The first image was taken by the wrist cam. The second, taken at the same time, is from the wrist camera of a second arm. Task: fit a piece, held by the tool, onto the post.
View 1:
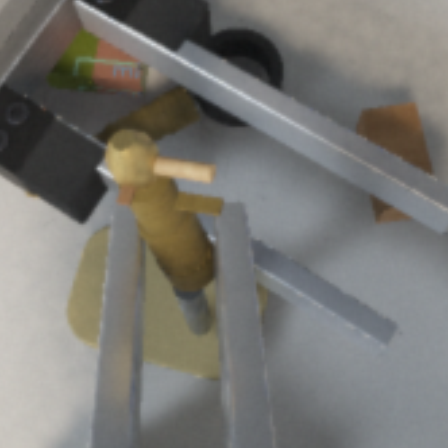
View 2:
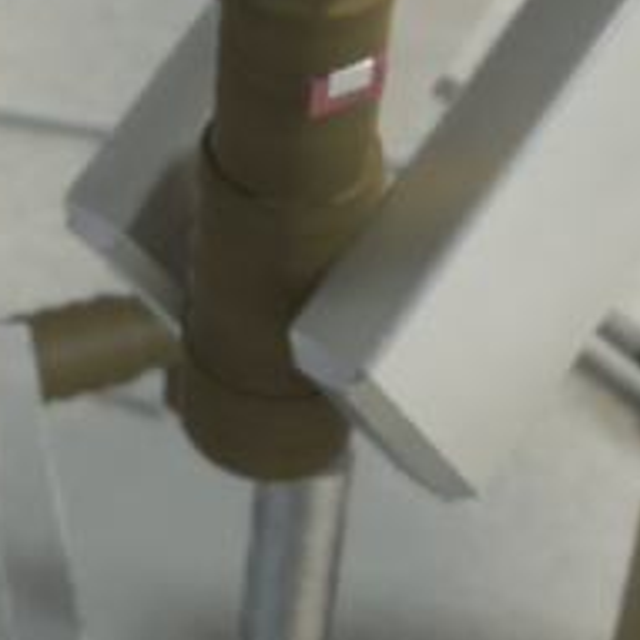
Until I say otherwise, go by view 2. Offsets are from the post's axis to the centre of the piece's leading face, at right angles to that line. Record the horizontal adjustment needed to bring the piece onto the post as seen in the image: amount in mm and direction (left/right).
2.8 mm right
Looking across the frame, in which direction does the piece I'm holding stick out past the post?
To the left.
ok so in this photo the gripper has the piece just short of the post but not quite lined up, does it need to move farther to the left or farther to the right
farther to the right
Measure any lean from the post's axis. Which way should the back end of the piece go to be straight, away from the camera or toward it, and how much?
Away from the camera, 14 degrees.
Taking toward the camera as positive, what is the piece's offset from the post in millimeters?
1.8 mm
